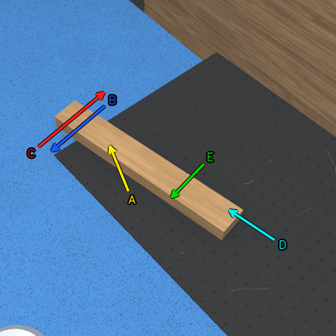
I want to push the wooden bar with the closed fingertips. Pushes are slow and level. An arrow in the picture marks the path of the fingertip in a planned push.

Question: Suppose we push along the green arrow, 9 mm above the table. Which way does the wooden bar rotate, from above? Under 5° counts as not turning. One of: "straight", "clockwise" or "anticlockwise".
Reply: clockwise
